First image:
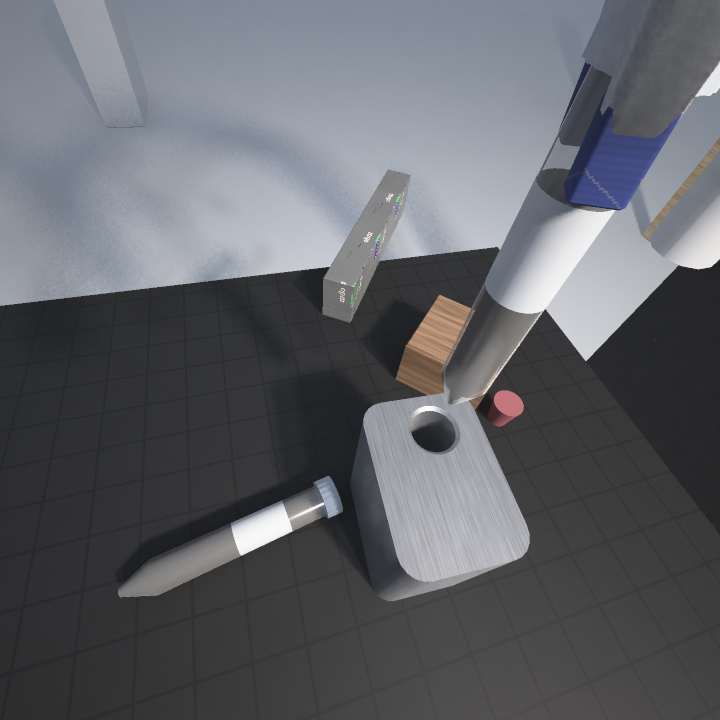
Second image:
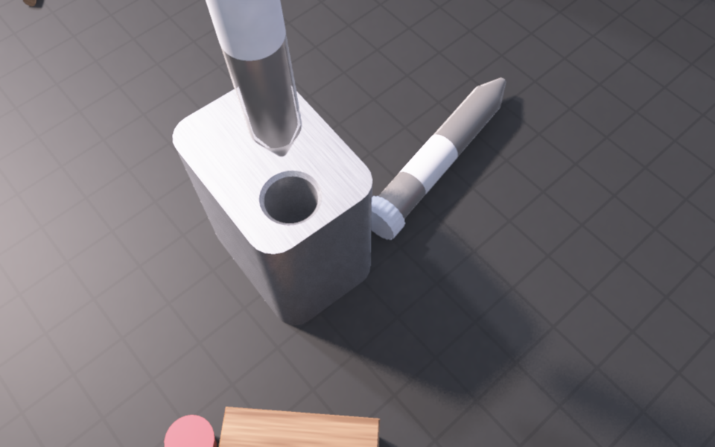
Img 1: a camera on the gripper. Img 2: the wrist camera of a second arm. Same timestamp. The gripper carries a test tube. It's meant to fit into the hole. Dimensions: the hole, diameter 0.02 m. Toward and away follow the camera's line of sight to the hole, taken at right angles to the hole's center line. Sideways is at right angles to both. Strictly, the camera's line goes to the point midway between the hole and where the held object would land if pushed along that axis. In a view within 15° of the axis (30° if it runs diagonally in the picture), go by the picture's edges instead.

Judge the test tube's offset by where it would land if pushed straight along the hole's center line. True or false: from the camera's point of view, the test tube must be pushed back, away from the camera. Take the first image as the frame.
True

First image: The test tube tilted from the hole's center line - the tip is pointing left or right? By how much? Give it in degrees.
left, 1°

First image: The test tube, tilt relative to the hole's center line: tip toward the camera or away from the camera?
toward
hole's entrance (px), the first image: (434, 429)
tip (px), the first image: (451, 400)
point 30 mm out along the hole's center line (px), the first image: (454, 393)
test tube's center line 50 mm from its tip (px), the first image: (508, 304)
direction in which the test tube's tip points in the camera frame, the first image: [-0.11, 0.60, 0.79]
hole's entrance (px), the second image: (290, 197)
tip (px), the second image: (281, 151)
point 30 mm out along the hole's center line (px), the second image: (281, 151)
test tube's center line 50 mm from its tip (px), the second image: (255, 47)
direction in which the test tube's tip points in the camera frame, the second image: [0.03, 0.43, 0.90]
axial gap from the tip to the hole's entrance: 27.6 mm
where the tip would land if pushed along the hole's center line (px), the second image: (290, 193)
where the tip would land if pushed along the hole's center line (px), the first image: (433, 432)
